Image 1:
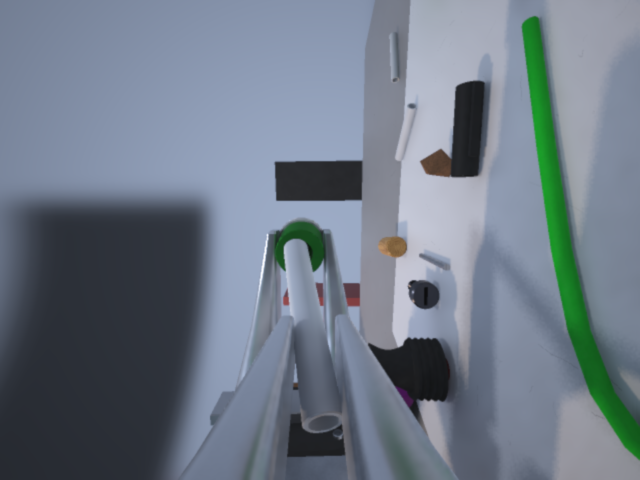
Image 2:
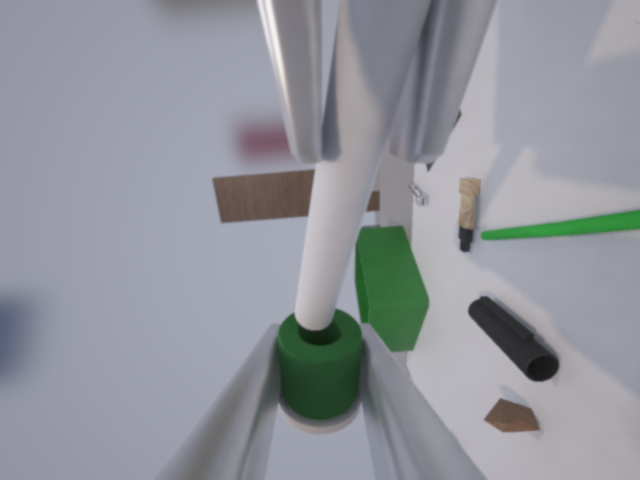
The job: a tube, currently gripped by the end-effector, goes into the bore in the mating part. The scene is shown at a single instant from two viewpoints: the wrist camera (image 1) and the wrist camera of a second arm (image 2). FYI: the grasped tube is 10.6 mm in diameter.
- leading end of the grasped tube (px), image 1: [295, 248]
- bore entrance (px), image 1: [299, 253]
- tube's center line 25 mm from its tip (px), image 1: [301, 287]
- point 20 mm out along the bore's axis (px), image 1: [297, 268]
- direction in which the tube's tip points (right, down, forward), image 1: [-0.16, -0.57, 0.81]
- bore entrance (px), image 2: [319, 329]
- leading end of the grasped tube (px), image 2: [314, 312]
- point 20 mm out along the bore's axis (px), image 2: [319, 264]
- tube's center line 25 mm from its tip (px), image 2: [328, 249]
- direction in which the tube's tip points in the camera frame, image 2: [-0.14, 0.73, 0.67]
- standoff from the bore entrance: 3 mm
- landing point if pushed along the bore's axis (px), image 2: [314, 321]
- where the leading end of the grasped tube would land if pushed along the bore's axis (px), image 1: [296, 246]
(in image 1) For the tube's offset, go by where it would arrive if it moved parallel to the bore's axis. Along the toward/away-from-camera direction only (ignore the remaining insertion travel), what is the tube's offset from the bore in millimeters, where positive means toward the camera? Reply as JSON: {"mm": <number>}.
{"mm": 3}
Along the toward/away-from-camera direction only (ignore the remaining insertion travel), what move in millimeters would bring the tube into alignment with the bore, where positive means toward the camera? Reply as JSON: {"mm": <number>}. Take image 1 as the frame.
{"mm": -3}
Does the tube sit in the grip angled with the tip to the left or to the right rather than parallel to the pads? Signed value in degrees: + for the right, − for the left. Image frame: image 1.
-8
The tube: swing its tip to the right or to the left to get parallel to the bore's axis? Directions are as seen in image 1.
right
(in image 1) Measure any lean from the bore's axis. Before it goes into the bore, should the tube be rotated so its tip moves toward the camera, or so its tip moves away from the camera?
It should be rotated so its tip moves away from the camera.
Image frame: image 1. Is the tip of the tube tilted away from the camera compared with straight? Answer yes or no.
no
